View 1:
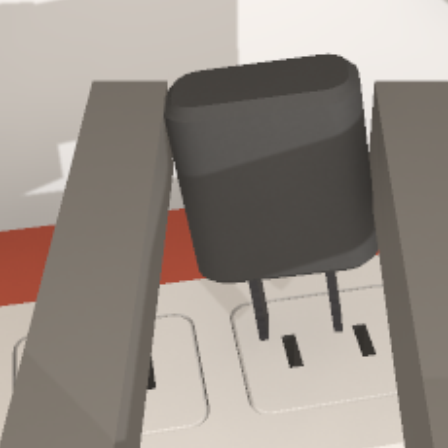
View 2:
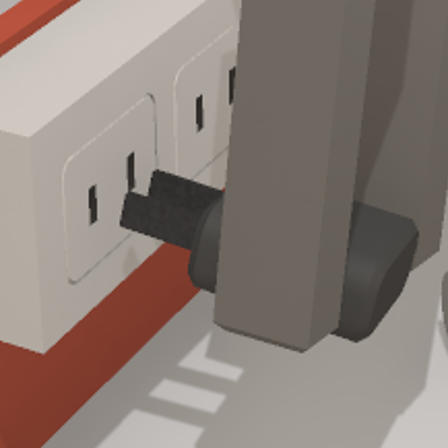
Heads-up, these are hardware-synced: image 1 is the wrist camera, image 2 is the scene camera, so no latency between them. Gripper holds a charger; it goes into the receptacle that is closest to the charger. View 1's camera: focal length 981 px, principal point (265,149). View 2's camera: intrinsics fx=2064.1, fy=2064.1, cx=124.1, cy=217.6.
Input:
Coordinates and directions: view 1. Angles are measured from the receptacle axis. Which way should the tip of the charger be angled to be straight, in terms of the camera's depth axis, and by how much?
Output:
Away from the camera, 6.9°
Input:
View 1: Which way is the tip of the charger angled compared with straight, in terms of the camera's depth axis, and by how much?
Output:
Toward the camera, 6.9°
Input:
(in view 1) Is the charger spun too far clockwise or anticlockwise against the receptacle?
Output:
clockwise
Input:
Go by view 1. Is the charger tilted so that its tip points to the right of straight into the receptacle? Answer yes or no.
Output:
yes
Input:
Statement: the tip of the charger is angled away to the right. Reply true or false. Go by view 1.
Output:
true
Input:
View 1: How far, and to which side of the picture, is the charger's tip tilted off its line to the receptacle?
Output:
9.2° to the right
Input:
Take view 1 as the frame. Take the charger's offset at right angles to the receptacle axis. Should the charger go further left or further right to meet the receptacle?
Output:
right
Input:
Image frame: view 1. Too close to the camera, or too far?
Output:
Too far.
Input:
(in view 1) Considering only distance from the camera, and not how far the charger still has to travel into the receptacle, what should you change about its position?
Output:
Move it closer to the camera
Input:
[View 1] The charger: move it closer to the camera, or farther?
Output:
Closer
